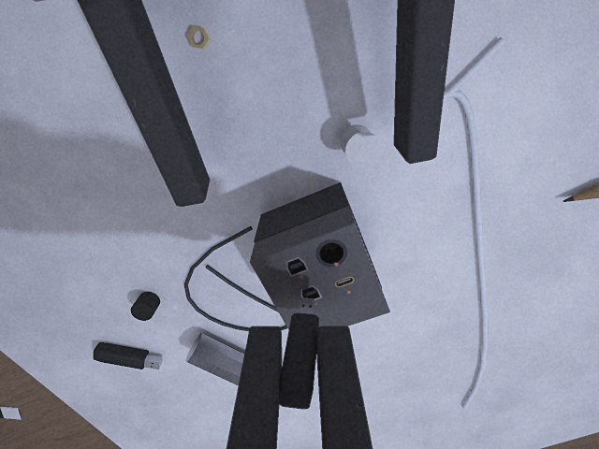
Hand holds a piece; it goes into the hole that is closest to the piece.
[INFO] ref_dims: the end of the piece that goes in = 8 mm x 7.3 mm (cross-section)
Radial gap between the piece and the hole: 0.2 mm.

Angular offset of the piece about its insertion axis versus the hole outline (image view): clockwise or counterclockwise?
clockwise
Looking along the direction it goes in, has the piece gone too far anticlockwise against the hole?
No
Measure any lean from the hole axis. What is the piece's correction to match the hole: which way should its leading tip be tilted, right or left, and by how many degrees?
Left, 7 degrees
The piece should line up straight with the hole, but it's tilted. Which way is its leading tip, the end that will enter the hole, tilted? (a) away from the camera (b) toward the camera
b
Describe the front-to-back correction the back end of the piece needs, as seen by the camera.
Leaning toward the camera
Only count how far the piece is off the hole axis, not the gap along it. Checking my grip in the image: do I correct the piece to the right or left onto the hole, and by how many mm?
Right, 1.4 mm
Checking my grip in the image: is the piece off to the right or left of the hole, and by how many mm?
Left, 1.4 mm
